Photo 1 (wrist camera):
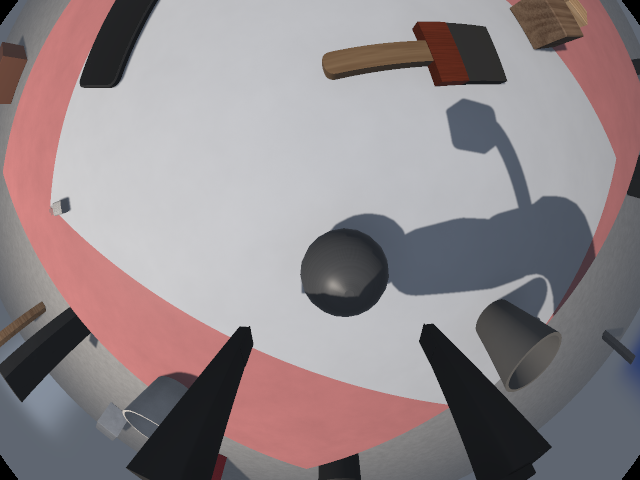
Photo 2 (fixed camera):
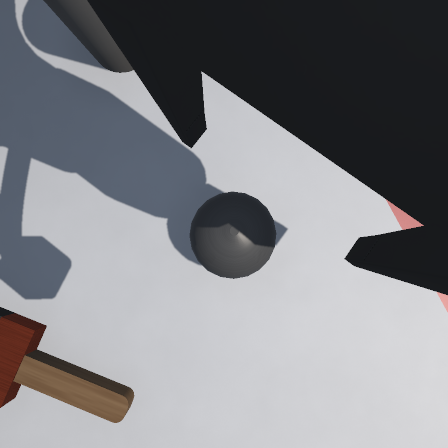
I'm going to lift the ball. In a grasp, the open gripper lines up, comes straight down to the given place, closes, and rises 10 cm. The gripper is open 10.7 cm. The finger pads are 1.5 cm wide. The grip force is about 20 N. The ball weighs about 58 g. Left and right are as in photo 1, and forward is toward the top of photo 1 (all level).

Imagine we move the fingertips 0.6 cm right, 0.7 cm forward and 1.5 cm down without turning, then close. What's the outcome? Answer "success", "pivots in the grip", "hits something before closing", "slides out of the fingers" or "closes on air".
slides out of the fingers

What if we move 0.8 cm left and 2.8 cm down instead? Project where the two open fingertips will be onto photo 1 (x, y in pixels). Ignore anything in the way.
[250, 310] and [397, 310]

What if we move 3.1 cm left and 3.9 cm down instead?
[227, 301] and [365, 303]

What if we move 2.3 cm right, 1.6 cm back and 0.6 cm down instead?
[290, 350] and [442, 341]

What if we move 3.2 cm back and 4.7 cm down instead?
[270, 329] and [395, 328]
